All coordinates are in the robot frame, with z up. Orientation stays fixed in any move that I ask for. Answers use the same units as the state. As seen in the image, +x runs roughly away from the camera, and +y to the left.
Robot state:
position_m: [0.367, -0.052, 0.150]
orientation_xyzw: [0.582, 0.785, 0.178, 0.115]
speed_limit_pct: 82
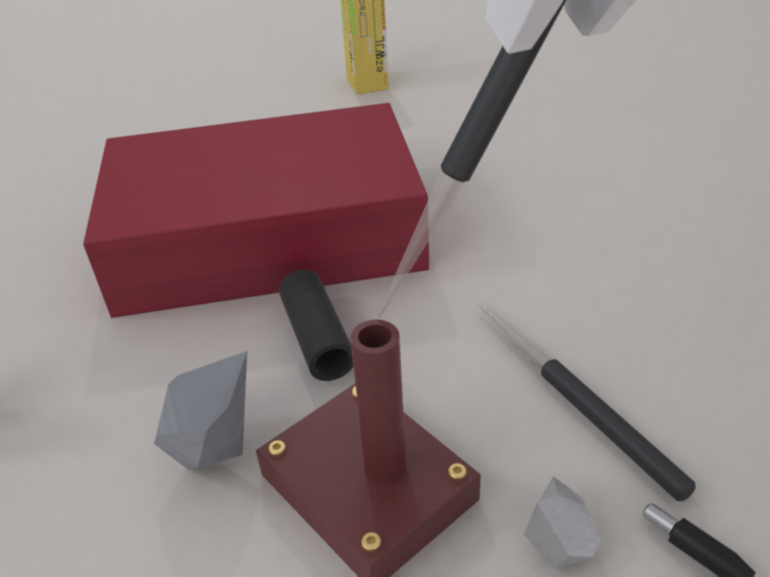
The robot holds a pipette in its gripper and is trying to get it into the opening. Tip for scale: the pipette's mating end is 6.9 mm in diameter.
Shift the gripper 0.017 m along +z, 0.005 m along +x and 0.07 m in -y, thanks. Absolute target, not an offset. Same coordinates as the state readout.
[0.372, -0.122, 0.167]

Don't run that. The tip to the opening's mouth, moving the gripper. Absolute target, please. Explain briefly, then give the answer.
Now at [0.367, -0.052, 0.150]
Move by [-0.008, 0.002, -0.001]
x: 0.367 - 0.008 = 0.359
y: -0.052 + 0.002 = -0.050
z: 0.150 - 0.001 = 0.149
Answer: [0.359, -0.050, 0.149]

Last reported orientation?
[0.582, 0.785, 0.178, 0.115]
